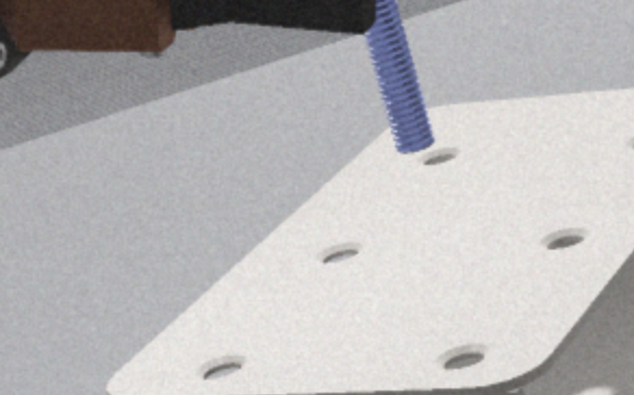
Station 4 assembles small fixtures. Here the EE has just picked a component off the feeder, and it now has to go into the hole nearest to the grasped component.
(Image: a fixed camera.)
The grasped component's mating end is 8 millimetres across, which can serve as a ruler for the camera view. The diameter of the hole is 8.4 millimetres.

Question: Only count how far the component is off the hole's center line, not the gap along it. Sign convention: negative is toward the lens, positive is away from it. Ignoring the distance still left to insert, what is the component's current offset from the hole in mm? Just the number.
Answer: 2.6
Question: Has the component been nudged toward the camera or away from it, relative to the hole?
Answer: Away from it
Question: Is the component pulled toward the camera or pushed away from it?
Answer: pushed
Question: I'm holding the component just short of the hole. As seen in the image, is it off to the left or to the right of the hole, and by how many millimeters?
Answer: To the right, 2.3 mm
